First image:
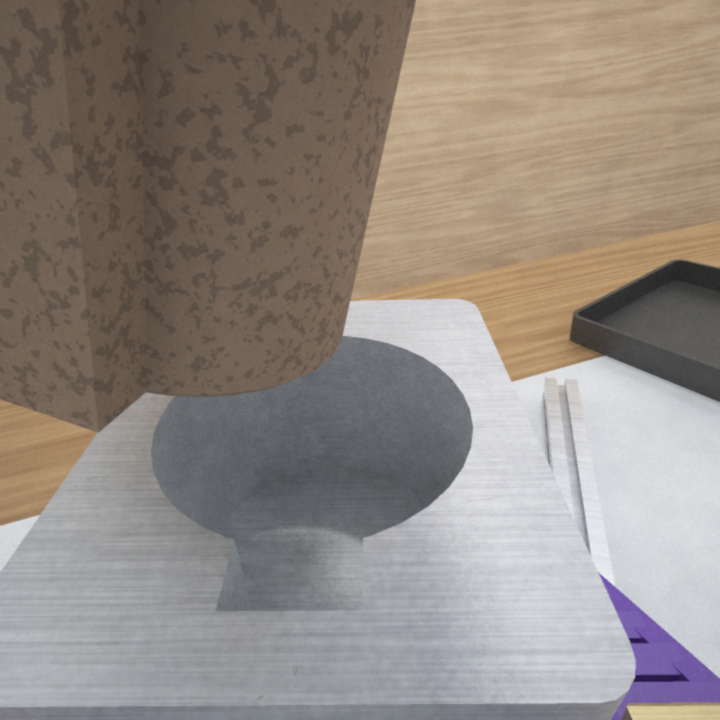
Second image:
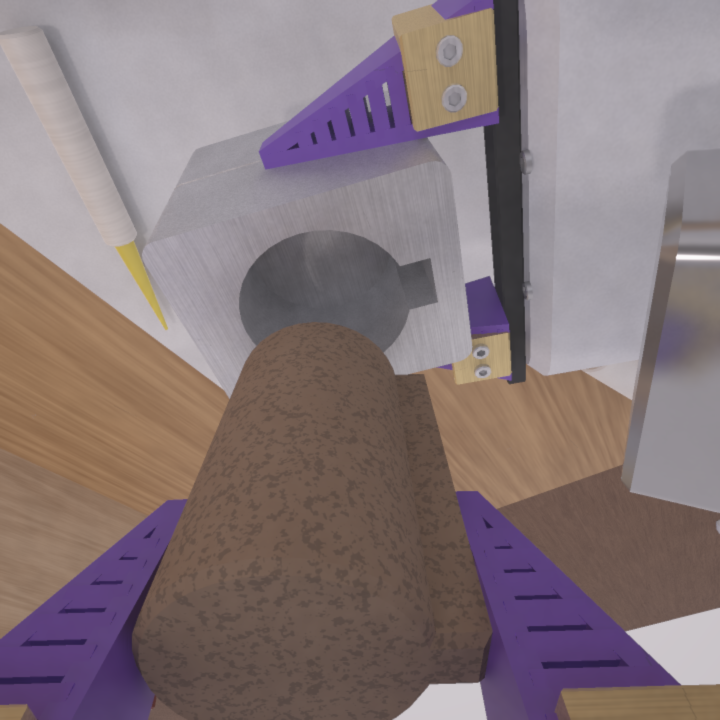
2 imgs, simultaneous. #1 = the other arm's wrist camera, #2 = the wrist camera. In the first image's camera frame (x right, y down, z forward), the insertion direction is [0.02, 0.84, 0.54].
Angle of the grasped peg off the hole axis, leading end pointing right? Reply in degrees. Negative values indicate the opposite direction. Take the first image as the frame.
-13
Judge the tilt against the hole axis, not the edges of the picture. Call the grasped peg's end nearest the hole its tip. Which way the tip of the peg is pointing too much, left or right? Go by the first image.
It points too much to the left.
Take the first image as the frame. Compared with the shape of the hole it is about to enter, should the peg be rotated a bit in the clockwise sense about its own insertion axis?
No
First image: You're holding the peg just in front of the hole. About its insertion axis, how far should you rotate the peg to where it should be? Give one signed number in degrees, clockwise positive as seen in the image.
-13°
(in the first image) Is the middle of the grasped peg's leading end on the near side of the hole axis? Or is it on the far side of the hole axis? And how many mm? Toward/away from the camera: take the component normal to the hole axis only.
far side, 10.3 mm
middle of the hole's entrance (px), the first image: (314, 412)
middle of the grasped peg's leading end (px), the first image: (198, 314)
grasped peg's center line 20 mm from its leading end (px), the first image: (205, 147)
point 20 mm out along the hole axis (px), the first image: (300, 264)
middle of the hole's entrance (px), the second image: (326, 309)
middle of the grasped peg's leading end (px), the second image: (319, 391)
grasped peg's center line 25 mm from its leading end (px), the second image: (311, 461)
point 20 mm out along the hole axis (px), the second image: (330, 366)
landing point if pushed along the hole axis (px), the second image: (317, 361)
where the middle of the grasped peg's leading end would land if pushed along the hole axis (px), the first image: (214, 384)
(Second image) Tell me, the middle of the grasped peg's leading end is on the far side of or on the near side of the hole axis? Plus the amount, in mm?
far side, 15.7 mm
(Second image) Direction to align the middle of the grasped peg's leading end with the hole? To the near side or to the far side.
near side
